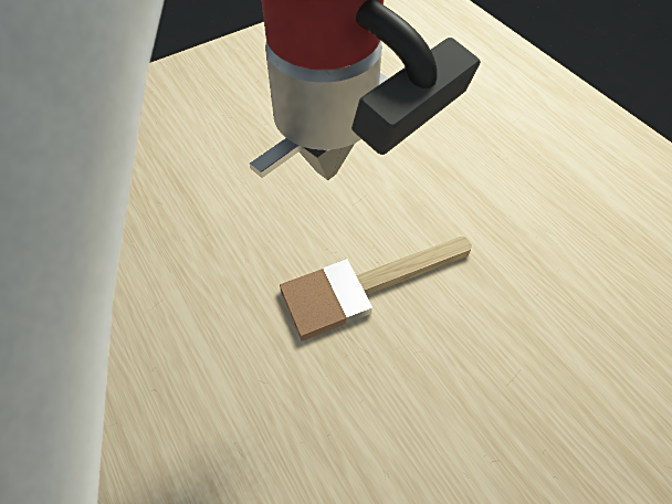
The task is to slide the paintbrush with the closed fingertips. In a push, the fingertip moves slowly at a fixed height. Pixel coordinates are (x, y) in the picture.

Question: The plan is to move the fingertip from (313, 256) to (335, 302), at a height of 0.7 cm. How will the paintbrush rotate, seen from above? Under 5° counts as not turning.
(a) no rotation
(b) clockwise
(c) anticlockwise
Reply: c

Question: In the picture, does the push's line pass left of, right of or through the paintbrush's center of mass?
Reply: Left of it

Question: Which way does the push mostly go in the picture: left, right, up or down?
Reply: down
